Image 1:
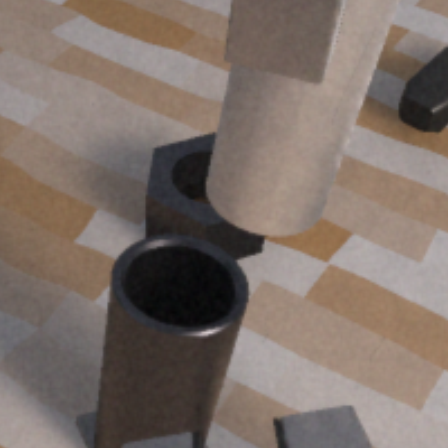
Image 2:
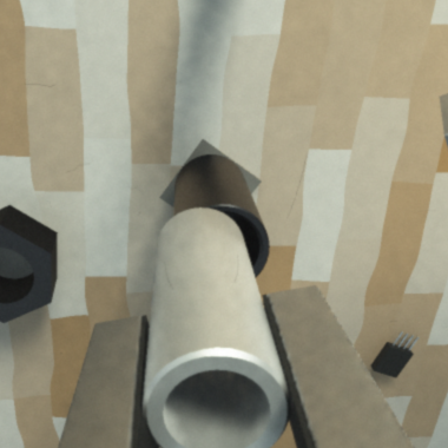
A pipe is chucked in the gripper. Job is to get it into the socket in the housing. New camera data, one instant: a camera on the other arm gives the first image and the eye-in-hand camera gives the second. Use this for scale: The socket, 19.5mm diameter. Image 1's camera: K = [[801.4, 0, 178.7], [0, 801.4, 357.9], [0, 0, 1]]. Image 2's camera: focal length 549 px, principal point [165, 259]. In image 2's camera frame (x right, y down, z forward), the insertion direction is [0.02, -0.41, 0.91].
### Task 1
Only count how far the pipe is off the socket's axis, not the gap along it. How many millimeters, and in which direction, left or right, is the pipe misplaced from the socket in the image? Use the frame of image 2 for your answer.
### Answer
4.8 mm, left
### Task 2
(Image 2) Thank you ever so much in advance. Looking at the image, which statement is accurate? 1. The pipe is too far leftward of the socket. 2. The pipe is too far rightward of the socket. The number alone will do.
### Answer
1
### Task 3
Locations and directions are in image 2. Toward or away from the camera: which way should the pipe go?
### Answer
Away from the camera
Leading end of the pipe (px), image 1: [265, 195]
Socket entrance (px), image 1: [181, 281]
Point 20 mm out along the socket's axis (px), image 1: [199, 191]
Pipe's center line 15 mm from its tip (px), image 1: [288, 113]
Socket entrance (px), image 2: [221, 250]
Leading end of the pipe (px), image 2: [200, 249]
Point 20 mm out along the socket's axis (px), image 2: [228, 286]
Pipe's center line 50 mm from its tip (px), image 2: [215, 399]
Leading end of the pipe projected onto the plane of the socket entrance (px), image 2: [197, 218]
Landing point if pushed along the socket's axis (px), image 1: [240, 281]
